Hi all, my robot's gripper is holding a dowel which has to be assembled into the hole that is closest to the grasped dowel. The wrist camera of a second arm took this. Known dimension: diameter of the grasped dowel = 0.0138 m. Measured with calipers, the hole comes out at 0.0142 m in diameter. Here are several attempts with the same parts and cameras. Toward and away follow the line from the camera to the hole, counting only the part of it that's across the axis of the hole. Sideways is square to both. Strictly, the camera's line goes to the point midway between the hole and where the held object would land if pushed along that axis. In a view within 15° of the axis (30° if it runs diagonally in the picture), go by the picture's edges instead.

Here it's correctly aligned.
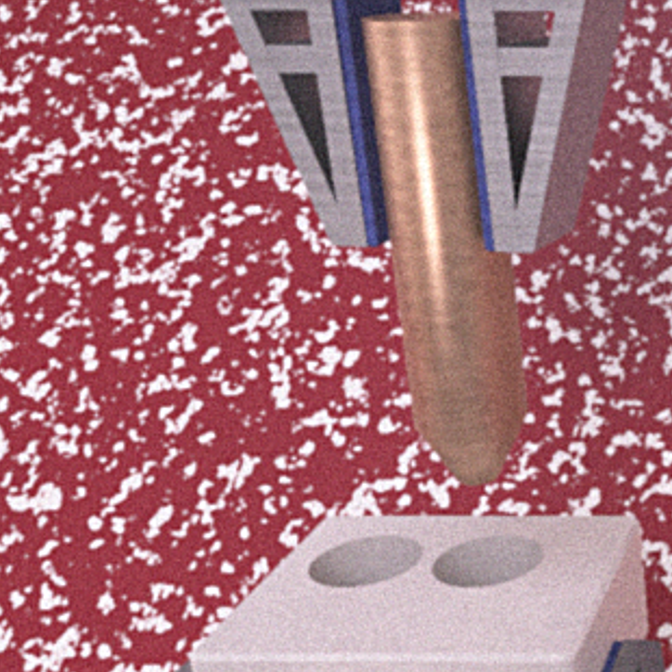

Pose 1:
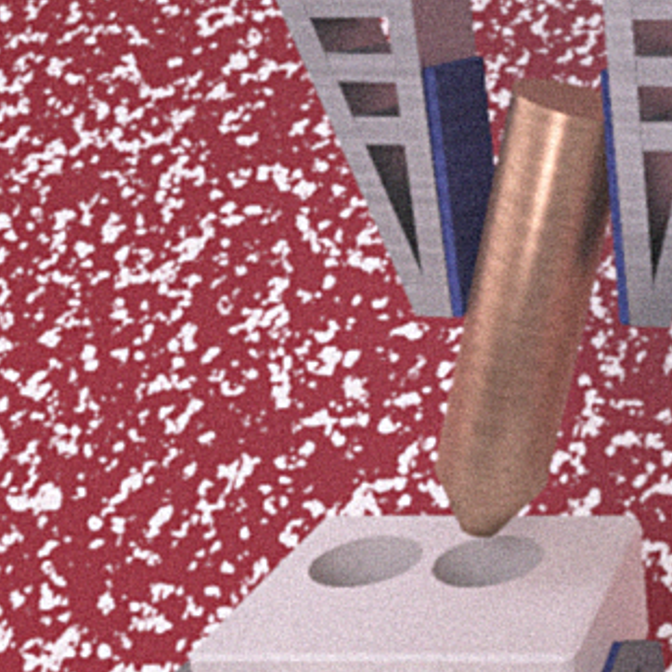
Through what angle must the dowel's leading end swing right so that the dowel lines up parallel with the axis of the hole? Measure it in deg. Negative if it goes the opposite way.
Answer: 15
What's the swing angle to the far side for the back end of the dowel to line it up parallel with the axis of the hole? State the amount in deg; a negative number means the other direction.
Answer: 10
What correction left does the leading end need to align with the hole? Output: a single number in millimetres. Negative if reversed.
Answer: -0.6
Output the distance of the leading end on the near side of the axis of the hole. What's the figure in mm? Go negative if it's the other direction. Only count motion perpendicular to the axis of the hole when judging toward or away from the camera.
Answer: 1.7
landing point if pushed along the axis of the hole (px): x=484, y=567
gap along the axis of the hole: 5.9 mm

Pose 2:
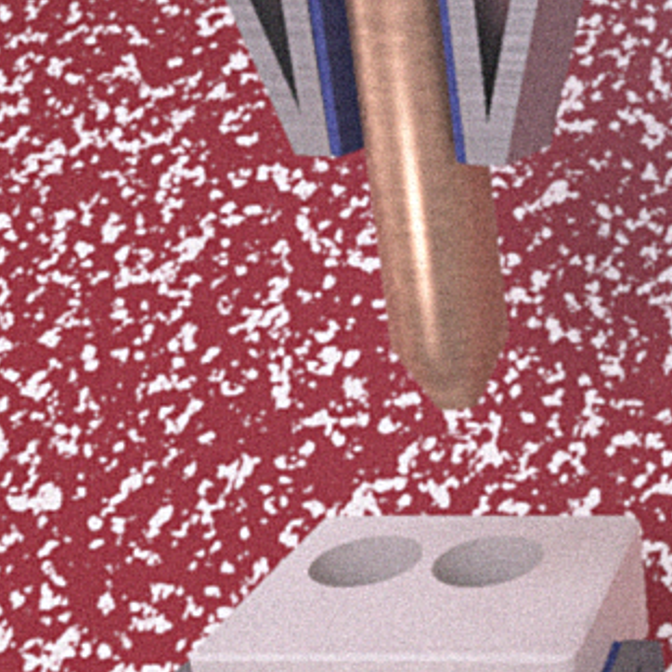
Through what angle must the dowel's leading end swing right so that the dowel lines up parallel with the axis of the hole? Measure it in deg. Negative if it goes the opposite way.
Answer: 0
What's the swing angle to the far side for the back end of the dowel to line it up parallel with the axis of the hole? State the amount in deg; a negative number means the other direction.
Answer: -5
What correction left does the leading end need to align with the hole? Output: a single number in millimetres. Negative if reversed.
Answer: -1.4
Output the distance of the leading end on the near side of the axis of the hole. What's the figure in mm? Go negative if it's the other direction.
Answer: 2.2
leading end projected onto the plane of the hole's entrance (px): x=478, y=570
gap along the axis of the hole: 23.1 mm
